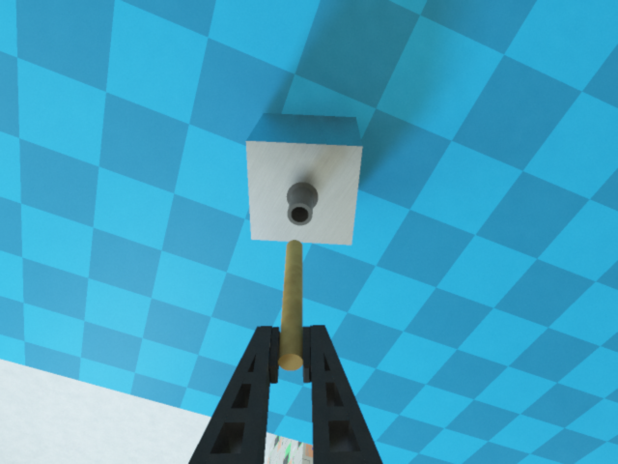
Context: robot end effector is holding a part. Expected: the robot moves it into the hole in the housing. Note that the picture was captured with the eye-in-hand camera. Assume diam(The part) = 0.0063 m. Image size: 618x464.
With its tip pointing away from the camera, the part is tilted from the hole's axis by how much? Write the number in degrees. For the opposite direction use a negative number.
+1.4
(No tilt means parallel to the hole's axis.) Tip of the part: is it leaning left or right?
Left.
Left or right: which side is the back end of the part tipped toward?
Right
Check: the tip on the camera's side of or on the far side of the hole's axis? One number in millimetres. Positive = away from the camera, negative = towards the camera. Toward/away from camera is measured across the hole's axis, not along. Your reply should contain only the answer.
-0.7
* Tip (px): x=294, y=246
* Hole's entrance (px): x=299, y=214
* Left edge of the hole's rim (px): x=290, y=213
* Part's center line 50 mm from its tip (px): x=291, y=347
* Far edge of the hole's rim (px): x=298, y=222
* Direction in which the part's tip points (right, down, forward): [-0.01, -0.51, 0.86]
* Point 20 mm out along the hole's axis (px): x=296, y=238
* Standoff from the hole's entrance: 27.2 mm
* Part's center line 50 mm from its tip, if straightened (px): x=279, y=349
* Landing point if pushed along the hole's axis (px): x=299, y=213
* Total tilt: 3.8°
